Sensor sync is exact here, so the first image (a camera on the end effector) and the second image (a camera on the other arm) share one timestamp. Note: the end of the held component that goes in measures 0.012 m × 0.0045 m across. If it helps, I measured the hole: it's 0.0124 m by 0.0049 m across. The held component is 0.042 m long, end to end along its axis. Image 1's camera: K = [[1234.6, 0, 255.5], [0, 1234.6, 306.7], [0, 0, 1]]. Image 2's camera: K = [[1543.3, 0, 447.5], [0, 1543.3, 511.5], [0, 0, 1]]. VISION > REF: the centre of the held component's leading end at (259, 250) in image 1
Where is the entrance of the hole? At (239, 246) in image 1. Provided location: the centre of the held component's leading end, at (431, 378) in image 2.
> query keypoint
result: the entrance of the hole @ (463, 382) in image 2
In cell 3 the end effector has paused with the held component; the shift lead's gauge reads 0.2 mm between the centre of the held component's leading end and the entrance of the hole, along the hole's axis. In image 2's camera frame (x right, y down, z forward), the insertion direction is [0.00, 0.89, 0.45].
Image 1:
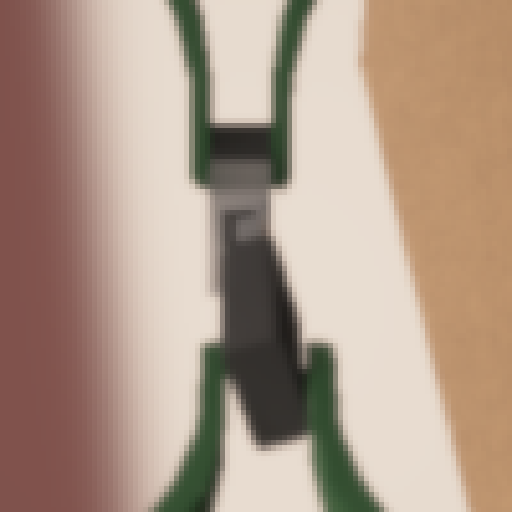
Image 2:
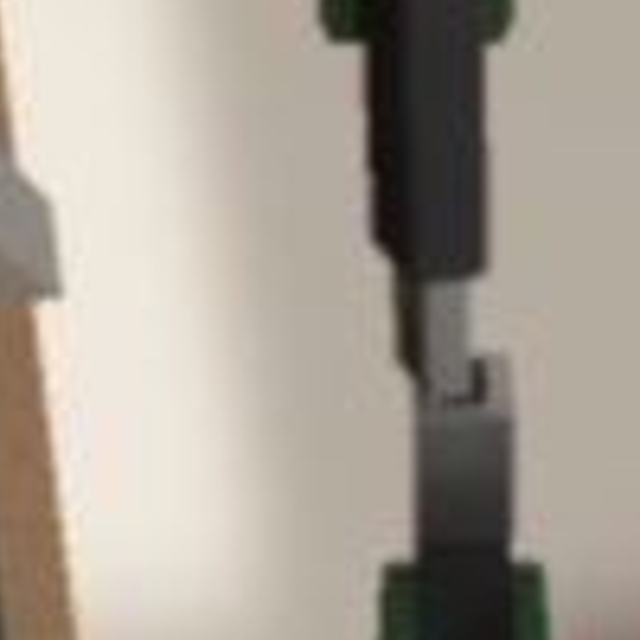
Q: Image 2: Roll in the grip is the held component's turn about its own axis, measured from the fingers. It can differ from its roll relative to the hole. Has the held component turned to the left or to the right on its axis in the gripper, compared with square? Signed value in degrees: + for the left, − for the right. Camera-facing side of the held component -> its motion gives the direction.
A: -17

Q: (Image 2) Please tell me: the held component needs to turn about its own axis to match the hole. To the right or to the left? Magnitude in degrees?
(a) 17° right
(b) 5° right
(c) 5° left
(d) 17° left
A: d

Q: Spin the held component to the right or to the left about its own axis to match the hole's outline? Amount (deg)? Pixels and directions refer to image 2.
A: Left, 17°

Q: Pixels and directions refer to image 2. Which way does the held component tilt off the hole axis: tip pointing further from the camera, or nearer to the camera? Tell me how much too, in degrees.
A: 0°

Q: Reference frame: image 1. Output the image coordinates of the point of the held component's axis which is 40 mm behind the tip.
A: (267, 387)

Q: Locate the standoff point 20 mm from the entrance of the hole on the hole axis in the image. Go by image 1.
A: (236, 307)

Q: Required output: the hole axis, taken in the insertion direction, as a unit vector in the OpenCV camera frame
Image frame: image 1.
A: [0.00, -0.46, 0.89]

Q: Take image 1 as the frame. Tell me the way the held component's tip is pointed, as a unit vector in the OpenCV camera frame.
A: [-0.02, -0.46, 0.89]

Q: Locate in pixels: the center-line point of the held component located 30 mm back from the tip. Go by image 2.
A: (421, 63)

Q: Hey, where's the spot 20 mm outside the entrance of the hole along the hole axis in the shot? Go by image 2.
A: (464, 179)

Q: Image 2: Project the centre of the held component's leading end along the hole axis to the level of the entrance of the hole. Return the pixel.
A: (431, 380)

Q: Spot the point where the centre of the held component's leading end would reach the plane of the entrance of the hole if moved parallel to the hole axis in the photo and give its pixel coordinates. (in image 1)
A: (259, 249)
